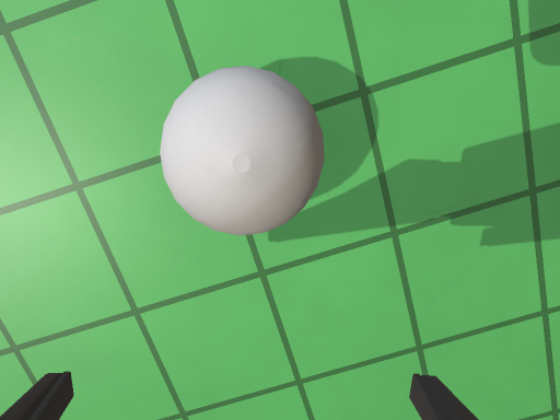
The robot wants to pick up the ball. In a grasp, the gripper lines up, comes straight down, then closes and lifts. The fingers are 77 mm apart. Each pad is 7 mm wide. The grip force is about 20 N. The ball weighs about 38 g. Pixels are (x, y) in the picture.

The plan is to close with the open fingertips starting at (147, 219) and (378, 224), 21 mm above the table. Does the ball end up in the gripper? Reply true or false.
false
